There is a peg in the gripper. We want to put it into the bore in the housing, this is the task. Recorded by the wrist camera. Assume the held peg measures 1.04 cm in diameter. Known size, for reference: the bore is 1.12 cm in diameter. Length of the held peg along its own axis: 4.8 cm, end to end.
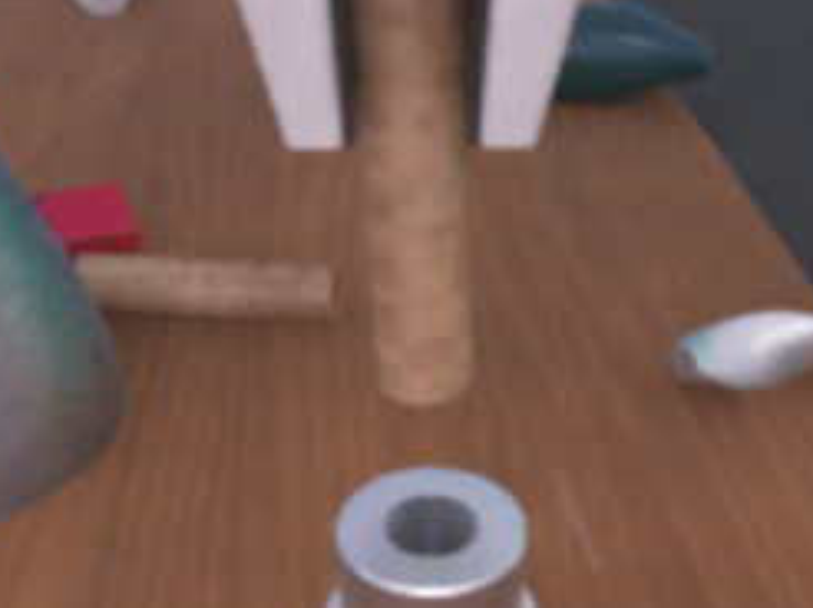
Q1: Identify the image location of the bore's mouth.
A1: [431, 525]
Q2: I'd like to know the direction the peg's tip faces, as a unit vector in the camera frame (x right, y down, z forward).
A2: [0.03, 0.77, 0.63]
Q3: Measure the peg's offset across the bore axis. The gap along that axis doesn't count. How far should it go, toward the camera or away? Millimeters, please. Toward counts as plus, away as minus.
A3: +6.9 mm
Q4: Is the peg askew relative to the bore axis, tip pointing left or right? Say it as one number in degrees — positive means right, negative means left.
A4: 2
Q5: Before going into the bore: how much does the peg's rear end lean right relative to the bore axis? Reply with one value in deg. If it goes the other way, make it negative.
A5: -2
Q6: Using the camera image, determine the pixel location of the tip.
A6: [425, 379]
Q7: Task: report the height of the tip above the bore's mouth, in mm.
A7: 15.4 mm
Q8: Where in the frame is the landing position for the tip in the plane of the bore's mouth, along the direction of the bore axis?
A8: [425, 488]
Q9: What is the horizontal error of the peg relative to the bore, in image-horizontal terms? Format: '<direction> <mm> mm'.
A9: left 0.6 mm
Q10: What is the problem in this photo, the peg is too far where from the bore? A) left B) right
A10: A
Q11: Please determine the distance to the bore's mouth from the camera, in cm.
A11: 12.4 cm
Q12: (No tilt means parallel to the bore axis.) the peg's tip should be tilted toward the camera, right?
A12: no
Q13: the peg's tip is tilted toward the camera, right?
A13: yes
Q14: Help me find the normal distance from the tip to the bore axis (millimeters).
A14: 6.9 mm
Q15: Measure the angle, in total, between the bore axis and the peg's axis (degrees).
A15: 3°
